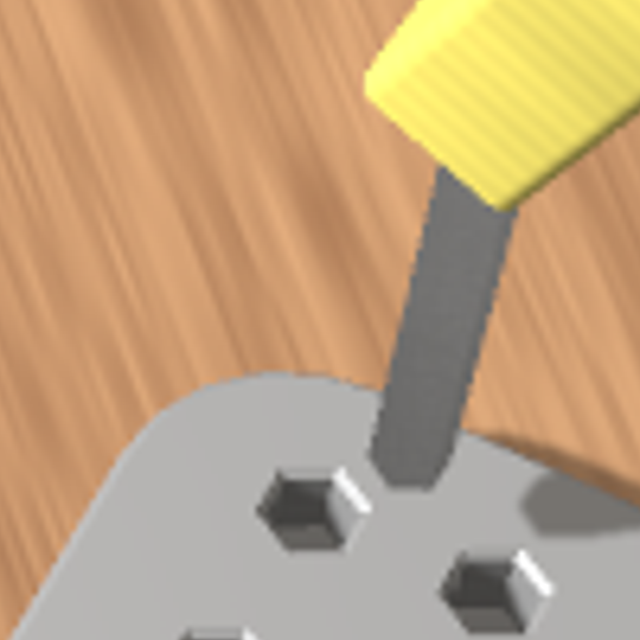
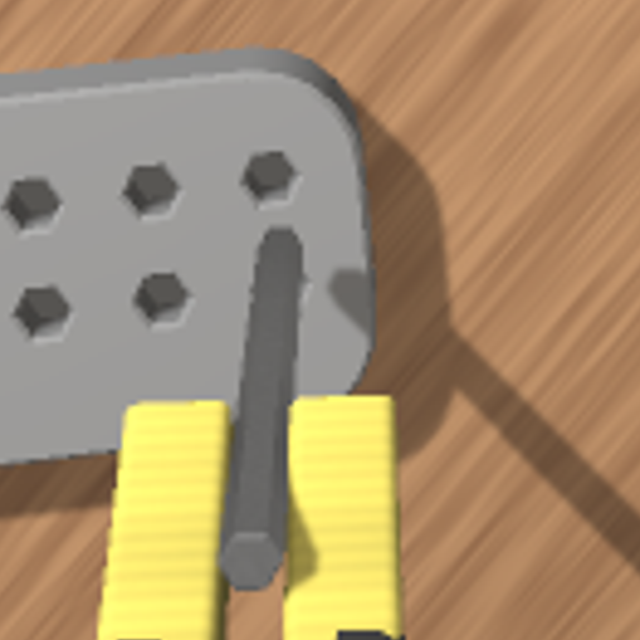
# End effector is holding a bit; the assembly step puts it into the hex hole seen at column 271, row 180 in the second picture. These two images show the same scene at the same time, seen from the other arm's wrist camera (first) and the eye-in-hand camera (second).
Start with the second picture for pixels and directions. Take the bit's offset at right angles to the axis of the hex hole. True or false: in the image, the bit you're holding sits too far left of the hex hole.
False
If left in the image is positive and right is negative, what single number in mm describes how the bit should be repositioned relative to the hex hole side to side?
+1.5 mm
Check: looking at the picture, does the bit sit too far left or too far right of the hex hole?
Too far right
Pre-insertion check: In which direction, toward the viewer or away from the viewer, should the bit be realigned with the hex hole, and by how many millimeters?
Toward the viewer, 3.8 mm
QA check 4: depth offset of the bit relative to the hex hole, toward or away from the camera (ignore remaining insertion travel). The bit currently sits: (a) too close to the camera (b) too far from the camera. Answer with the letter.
b
